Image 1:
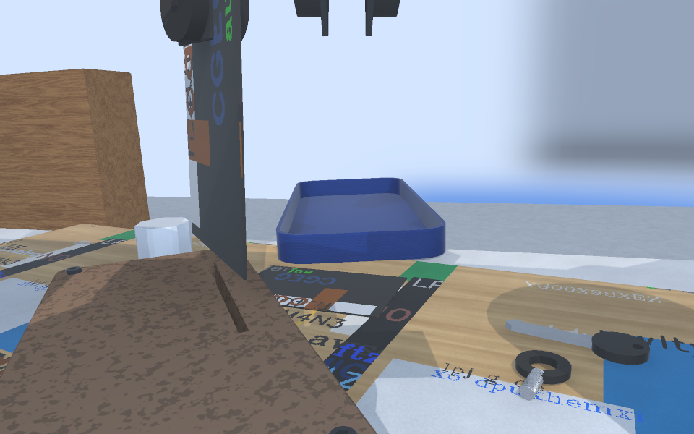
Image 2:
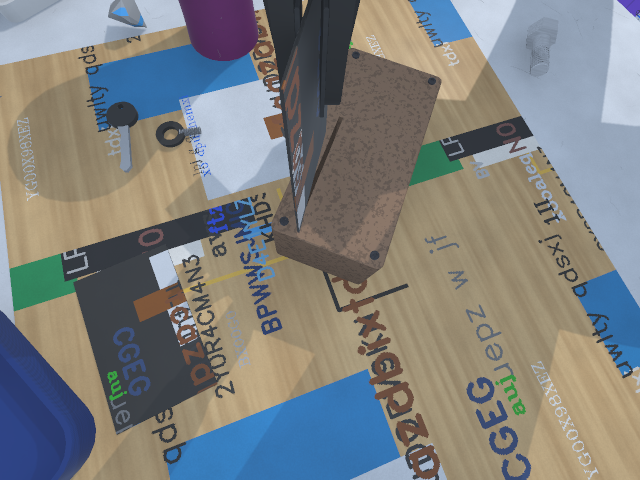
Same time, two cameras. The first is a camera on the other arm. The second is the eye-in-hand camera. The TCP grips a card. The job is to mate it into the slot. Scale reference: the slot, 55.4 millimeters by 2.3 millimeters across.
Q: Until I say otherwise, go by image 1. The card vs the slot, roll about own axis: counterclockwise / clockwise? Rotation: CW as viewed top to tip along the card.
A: counterclockwise
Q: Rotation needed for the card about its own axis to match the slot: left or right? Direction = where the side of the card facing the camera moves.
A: left
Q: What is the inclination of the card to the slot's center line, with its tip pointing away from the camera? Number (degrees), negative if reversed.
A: 0
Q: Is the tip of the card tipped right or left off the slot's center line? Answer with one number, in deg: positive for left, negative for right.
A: 3
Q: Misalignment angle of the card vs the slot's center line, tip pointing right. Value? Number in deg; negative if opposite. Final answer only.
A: -3
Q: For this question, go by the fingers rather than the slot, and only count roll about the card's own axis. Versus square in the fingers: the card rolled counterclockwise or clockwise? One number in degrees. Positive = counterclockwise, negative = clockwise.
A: -13
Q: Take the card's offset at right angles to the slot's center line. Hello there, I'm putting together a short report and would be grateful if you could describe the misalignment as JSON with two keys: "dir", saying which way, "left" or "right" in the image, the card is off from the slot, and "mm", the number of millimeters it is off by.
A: {"dir": "left", "mm": 1.3}
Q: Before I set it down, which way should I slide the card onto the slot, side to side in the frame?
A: Right
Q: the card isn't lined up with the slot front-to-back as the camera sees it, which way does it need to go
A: forward, toward the camera
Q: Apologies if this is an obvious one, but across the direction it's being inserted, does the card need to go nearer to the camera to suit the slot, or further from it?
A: nearer
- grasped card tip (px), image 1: [215, 252]
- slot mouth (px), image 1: [223, 289]
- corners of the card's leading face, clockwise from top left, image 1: [193, 234], [195, 234], [245, 278], [241, 278]
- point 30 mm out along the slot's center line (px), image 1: [212, 176]
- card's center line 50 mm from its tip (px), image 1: [208, 72]
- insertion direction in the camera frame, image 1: [0.04, 0.98, 0.22]
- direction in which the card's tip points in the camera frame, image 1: [-0.02, 0.98, 0.20]
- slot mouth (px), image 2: [323, 160]
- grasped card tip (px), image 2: [312, 179]
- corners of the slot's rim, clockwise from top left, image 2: [339, 116], [343, 118], [305, 208], [301, 207]
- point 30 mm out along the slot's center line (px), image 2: [329, 123]
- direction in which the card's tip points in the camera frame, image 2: [0.00, 0.31, 0.95]
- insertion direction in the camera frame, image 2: [-0.05, 0.29, 0.96]
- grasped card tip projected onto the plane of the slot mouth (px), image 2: [311, 185]
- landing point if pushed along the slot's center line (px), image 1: [217, 272]
